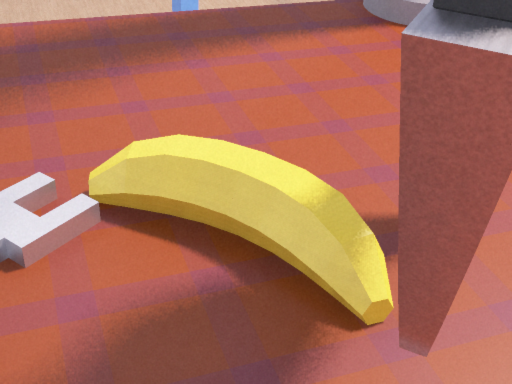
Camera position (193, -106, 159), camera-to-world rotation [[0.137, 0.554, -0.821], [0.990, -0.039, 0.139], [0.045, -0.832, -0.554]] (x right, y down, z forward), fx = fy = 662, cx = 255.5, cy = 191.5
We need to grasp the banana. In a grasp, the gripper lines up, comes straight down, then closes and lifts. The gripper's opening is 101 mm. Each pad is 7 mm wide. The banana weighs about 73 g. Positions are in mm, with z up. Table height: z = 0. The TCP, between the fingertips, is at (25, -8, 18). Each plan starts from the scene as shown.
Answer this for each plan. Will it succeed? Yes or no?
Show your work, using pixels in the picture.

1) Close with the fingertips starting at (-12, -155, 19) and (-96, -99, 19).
Open fingertips: (28, 204) and (175, 99)
Their height above the table: 19 mm
Way in: clear.
Between the pads: nothing. They close 2 mm short of it.
Answer: No

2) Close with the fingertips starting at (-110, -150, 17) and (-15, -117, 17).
Open fingertips: (69, 92) and (135, 200)
Their height above the table: 17 mm
Way in: clear.
The fingers overlap it by 7 mm from their tips.
They only catch its edge, so the first finger pushes it aside.
Answer: No

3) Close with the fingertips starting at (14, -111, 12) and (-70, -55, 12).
Open fingertips: (151, 257) and (273, 135)
Their height above the table: 12 mm
Way in: clear.
The fingers overlap it by 17 mm from their tips.
Width at the pads: 33 mm
Once gripped, the pads press on it head-on.
Weight: about 73 g
Center of mass: (244, 202), 16 mm horizontally from the middle of where it's gripped
The pads can hold that.
Answer: Yes
